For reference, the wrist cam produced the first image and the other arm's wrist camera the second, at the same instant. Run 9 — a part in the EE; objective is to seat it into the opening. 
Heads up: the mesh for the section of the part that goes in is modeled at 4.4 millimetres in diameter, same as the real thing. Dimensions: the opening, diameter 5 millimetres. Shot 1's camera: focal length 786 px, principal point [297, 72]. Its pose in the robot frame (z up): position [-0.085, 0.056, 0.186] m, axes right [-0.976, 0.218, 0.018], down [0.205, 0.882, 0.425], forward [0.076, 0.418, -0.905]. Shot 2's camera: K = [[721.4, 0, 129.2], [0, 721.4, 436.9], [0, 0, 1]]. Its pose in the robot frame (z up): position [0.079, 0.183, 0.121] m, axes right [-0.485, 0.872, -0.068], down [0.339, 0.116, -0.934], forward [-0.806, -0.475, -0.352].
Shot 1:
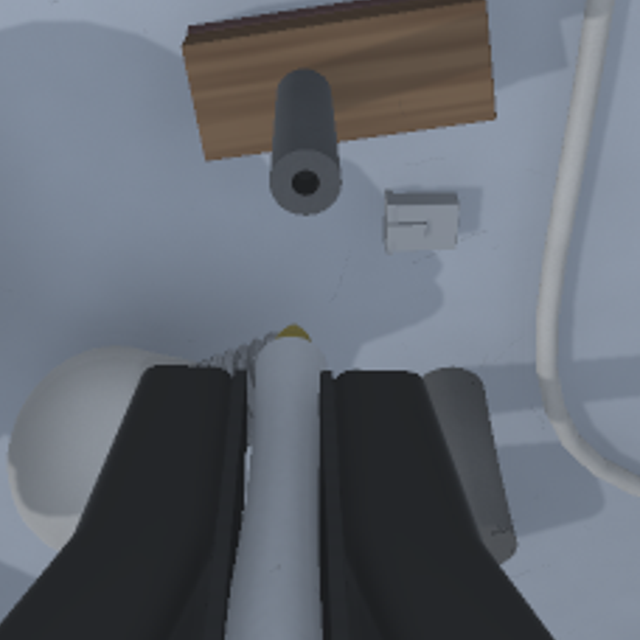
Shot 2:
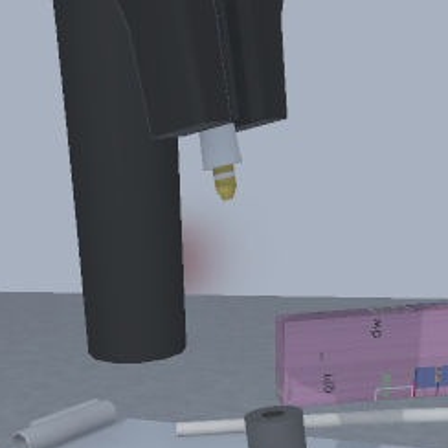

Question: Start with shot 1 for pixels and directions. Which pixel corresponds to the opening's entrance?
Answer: [305, 183]
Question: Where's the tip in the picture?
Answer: [293, 331]
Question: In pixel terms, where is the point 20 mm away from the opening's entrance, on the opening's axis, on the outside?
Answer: [306, 239]
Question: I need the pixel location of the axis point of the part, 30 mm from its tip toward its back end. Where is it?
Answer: [278, 544]
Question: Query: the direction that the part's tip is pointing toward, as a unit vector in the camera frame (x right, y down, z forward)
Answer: [0.04, -0.29, 0.96]
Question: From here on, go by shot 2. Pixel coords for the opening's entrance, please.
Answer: [273, 413]
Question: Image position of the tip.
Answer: [228, 199]
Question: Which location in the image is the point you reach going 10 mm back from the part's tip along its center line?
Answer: [220, 150]
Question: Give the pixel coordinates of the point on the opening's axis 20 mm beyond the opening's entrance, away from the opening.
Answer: [262, 327]
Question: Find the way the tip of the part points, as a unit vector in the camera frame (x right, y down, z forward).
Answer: [0.21, 0.93, 0.30]
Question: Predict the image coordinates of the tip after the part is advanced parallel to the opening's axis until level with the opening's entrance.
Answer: [256, 415]
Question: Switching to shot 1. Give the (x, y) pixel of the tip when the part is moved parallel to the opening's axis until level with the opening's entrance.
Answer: [295, 166]
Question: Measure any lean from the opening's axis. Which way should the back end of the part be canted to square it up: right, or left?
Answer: It should be canted right.
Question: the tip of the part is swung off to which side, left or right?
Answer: right
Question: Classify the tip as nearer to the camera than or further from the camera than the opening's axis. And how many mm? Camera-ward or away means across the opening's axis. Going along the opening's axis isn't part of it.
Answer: nearer, 3.3 mm
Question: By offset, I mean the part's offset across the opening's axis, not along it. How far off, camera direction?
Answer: 3.3 mm too close to the camera.
